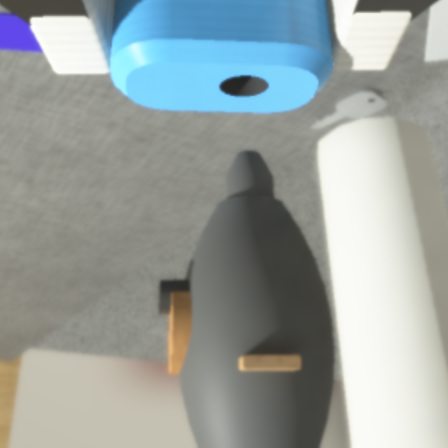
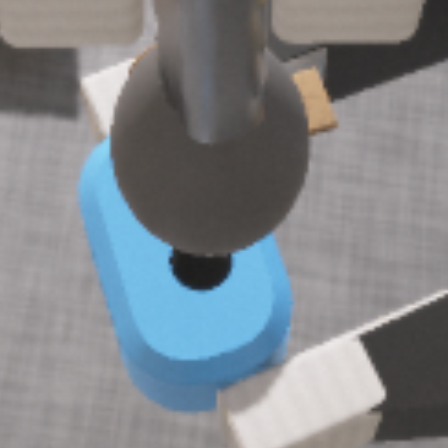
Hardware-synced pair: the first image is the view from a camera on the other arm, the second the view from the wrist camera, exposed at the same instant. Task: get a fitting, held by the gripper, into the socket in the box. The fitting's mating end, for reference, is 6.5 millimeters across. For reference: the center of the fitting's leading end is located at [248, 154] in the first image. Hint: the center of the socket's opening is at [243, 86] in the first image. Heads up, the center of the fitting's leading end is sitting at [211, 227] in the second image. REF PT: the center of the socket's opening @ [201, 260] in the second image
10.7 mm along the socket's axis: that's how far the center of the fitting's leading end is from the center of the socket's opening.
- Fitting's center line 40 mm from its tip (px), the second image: [208, 65]
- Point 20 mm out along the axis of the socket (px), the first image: [248, 225]
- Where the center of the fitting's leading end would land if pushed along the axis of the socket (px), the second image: [211, 258]
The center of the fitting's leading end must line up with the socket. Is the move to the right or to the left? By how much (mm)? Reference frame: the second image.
Left, 1.2 mm
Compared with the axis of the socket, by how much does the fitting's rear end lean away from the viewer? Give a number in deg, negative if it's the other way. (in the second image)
0
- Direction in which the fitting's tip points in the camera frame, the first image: [-0.01, -0.88, 0.47]
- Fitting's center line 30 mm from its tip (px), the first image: [257, 407]
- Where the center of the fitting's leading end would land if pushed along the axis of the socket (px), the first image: [245, 82]
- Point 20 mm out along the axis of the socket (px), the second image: [199, 199]
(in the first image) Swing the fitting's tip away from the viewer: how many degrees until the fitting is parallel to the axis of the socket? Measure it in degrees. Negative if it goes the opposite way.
0
